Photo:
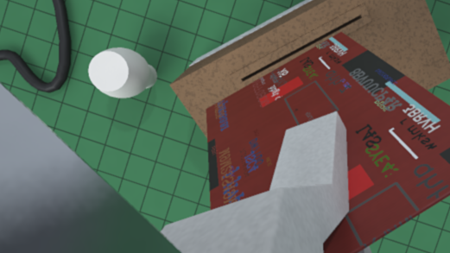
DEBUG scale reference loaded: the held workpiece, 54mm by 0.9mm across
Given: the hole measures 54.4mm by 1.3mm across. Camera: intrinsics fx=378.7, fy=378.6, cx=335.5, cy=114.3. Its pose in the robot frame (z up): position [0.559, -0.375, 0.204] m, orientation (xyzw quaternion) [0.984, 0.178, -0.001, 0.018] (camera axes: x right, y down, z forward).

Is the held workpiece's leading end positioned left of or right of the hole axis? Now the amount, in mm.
10.5 mm left

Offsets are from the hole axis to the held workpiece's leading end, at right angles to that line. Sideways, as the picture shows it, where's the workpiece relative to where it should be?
Too far left

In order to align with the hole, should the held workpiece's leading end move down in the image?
no

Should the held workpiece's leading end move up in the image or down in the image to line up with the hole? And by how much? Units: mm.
4.3 mm up

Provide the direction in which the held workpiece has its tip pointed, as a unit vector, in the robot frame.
[-0.43, 0.24, -0.87]

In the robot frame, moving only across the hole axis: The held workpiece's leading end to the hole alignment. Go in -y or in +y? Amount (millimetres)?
7.8 mm +y

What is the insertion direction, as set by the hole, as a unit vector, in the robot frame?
[-0.24, 0.22, -0.95]

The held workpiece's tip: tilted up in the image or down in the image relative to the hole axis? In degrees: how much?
6° up
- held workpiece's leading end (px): [275, 70]
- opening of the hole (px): [301, 48]
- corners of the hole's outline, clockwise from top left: [243, 77], [358, 15], [359, 18], [244, 80]
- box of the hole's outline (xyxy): [243, 15, 359, 80]
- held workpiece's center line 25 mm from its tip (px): [289, 96]
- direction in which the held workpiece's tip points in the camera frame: [-0.31, -0.41, 0.86]
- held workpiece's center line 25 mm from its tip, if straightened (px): [274, 88]
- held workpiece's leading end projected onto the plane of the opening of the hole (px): [275, 59]
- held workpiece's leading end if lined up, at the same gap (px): [304, 57]
